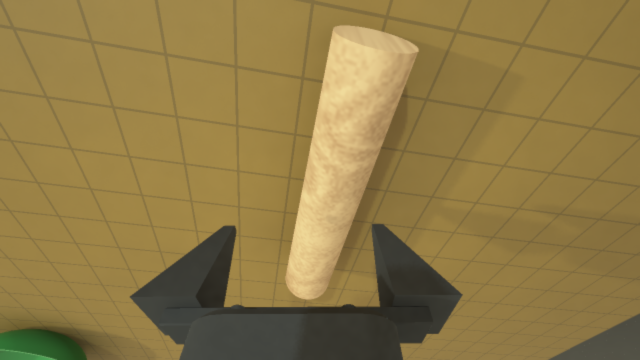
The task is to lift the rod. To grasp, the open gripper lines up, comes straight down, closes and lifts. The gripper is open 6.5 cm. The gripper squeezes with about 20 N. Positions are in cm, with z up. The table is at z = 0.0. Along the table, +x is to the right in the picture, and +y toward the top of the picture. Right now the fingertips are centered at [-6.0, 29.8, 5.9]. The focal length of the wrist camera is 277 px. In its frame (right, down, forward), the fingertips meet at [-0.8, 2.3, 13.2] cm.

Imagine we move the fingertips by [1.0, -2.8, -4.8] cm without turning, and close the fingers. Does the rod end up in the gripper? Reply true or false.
true

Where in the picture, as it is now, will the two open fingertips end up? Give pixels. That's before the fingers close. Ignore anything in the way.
[275, 200] and [371, 199]

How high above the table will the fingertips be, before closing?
1.1 cm

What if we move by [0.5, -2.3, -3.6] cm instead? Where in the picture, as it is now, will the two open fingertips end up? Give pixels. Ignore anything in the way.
[263, 208] and [366, 207]

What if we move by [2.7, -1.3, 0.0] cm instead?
[294, 245] and [422, 244]

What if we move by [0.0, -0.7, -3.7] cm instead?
[252, 187] and [361, 186]
